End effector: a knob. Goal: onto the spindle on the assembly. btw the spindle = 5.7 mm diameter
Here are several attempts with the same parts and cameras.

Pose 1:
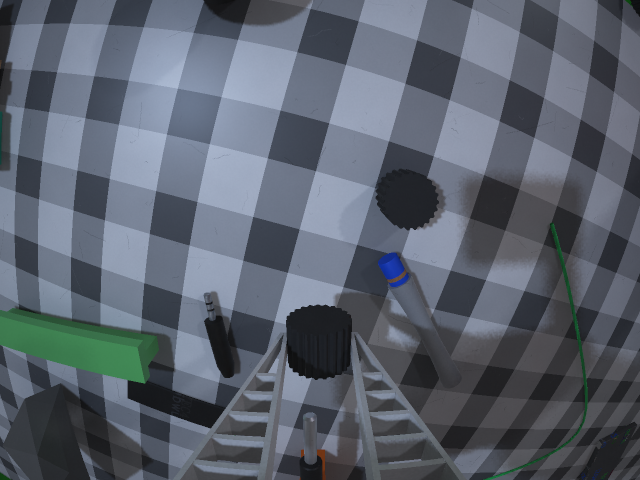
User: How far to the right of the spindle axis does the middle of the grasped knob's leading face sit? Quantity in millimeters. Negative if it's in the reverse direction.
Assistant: 4
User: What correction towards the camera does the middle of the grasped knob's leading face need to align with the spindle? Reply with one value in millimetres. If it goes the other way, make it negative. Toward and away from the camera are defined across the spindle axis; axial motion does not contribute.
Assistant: 1
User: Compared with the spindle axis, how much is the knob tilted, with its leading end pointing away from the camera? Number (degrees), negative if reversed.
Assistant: 0
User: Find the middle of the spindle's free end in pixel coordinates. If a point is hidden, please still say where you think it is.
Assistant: (309, 415)

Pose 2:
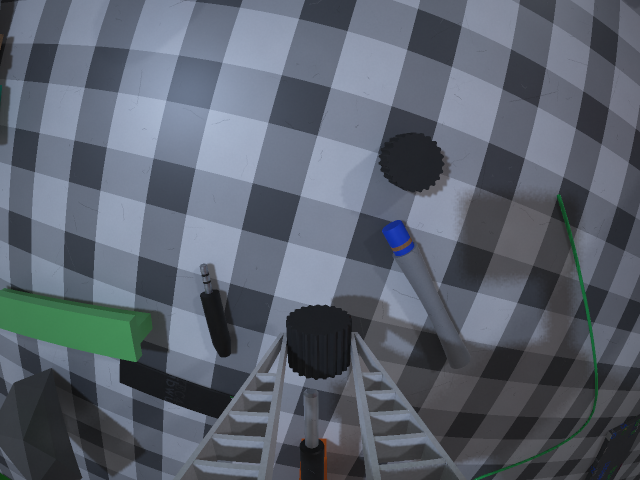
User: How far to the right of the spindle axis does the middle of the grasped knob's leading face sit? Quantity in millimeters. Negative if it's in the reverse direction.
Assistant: 3
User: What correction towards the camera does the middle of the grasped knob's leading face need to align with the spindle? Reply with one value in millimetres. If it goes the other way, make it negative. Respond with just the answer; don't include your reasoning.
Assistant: 4
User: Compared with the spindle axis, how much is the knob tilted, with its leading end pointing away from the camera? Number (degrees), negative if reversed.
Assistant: 1
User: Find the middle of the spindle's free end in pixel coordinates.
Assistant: (310, 391)

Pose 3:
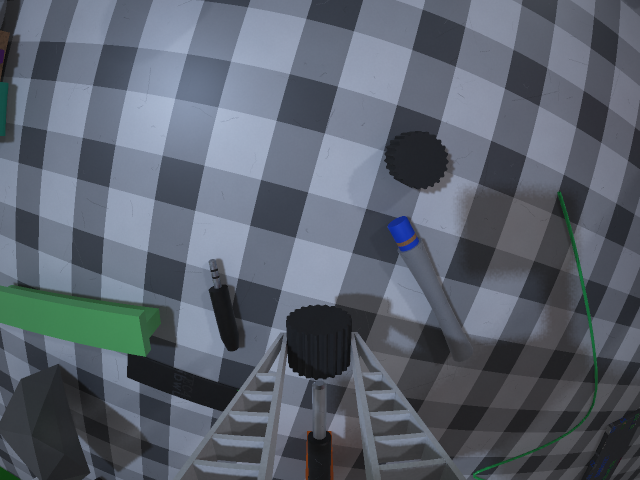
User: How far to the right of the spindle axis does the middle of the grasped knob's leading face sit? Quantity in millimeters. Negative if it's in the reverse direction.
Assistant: 0
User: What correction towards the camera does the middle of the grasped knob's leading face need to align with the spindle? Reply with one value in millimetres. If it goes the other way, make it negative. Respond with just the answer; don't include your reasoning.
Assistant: 0
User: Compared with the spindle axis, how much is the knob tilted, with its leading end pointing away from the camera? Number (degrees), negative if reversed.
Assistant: 0
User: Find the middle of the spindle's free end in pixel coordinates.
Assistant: (319, 383)

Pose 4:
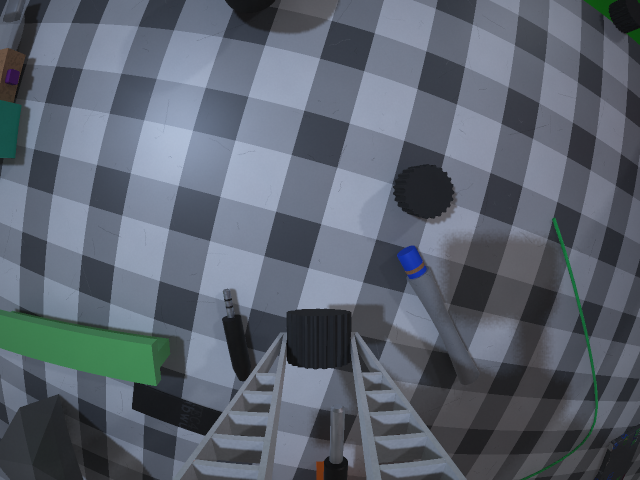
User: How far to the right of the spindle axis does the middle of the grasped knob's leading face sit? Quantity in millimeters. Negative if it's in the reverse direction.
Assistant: -7
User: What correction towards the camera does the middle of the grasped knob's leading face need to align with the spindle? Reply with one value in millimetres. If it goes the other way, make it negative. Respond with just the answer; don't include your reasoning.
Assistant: -2
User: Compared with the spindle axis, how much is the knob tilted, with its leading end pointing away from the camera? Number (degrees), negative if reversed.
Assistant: -14
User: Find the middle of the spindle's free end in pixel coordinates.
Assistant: (337, 406)

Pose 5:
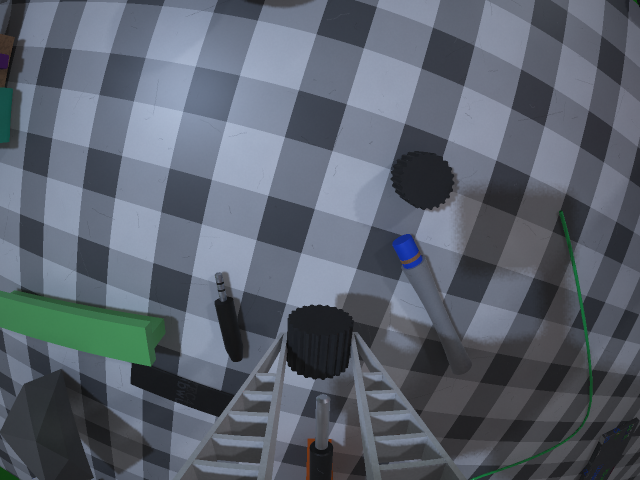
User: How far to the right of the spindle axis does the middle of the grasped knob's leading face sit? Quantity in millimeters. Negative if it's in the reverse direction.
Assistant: -2
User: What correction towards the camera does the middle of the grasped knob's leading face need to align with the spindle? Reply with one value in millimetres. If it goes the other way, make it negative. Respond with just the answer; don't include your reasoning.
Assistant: 0
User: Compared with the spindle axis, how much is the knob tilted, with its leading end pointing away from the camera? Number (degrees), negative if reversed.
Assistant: 0
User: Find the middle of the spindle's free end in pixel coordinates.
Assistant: (323, 396)

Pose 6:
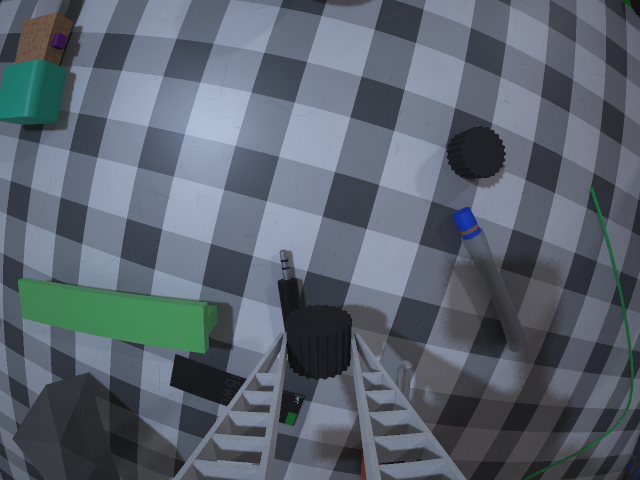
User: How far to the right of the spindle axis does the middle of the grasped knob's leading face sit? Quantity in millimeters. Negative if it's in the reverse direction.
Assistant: -32
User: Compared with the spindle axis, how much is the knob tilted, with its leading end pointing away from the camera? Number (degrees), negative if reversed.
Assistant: 8
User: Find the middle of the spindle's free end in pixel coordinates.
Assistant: (405, 362)

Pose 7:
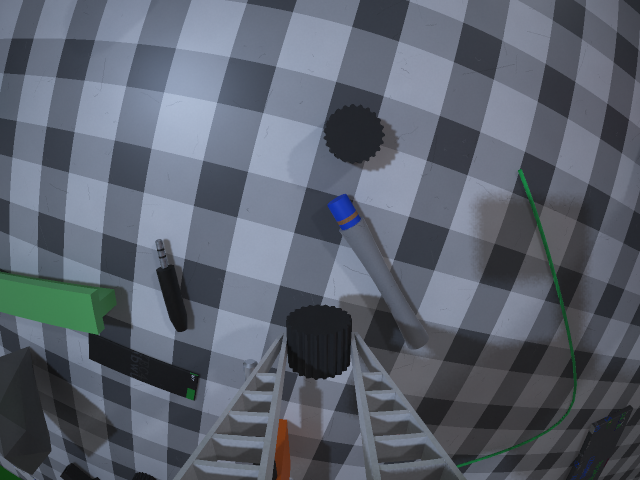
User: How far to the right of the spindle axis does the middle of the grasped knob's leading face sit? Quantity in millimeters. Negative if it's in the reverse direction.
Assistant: 26
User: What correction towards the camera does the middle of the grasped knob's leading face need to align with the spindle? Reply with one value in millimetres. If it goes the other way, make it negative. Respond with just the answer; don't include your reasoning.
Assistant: -4
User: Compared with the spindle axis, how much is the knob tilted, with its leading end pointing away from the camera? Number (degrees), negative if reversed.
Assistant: 0
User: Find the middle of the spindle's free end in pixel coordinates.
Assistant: (249, 361)

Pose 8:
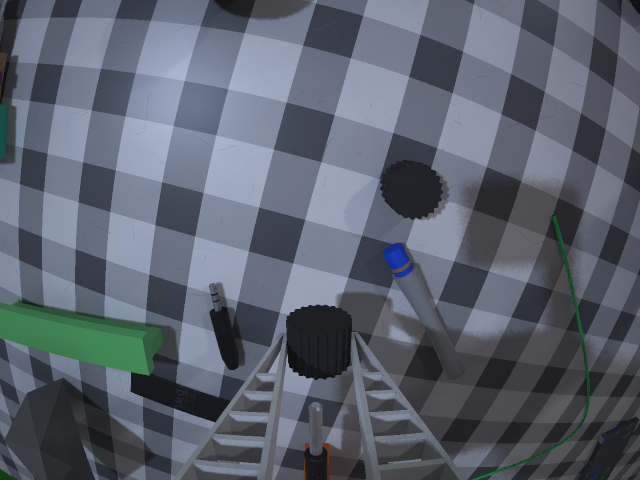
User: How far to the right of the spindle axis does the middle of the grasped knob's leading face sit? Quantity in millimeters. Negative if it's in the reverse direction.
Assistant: 2
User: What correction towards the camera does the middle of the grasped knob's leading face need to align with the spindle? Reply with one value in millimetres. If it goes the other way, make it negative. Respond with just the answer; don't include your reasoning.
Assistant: -1
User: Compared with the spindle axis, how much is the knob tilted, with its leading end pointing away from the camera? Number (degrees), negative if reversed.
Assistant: 0
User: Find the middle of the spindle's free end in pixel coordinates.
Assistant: (315, 404)
